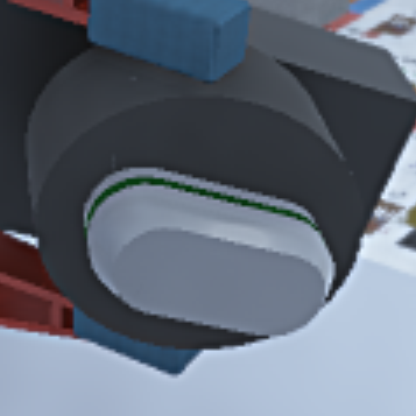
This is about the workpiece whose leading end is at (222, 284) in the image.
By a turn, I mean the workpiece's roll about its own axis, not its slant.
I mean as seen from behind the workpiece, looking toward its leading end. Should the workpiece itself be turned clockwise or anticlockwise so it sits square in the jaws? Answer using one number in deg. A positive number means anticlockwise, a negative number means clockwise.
-13.8
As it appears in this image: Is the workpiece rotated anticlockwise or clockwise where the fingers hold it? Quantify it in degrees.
clockwise, 13.8°
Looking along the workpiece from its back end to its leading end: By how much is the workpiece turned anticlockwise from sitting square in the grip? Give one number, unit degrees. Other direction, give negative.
13.8
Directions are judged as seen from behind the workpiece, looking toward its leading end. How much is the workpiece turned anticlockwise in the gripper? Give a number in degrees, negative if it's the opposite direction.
13.8
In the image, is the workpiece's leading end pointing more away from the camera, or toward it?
toward
